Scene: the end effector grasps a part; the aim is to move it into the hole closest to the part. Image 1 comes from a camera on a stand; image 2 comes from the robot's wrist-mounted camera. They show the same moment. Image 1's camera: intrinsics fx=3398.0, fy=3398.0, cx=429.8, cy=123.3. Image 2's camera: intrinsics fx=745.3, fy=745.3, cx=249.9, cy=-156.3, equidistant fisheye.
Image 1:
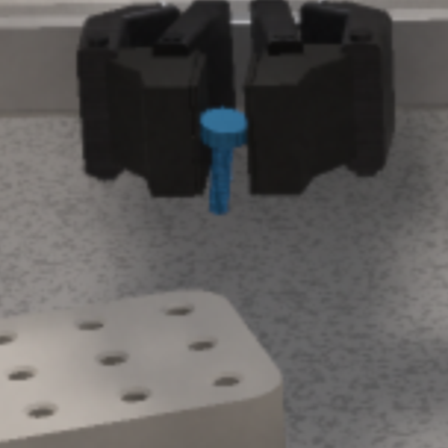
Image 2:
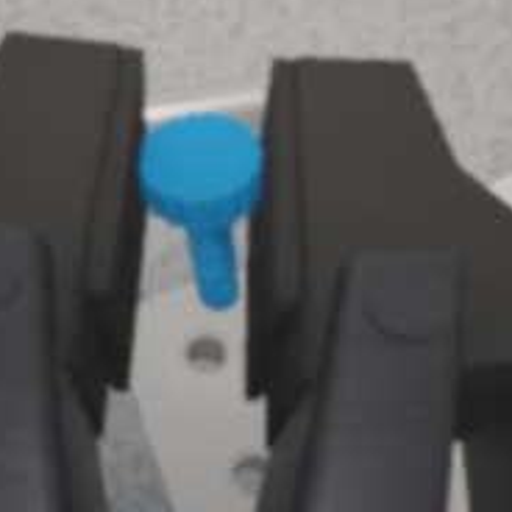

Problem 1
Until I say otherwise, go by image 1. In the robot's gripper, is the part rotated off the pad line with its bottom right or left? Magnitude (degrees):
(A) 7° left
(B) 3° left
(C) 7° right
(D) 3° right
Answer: A
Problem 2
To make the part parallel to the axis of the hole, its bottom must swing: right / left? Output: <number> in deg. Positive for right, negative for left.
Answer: 6
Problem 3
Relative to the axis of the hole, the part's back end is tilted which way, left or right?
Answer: right
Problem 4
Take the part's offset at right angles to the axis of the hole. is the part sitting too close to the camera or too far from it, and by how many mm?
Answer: too far from the camera, 5.3 mm
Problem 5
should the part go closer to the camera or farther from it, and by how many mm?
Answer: closer to the camera, 5.3 mm
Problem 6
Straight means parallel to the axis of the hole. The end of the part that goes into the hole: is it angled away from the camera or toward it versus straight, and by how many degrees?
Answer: Away from the camera, 10°
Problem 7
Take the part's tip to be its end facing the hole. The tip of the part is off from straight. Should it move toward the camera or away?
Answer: toward
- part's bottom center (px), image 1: (218, 209)
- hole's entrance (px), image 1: (225, 378)
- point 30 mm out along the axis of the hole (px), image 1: (217, 238)
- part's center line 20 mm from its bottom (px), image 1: (224, 121)
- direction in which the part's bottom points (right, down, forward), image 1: [-0.09, 0.86, 0.50]
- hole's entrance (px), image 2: (206, 351)
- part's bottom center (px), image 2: (219, 295)
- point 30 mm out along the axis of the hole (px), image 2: (217, 262)
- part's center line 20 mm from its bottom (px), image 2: (199, 156)
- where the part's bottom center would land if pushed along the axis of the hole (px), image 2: (206, 387)
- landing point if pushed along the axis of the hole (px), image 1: (227, 367)
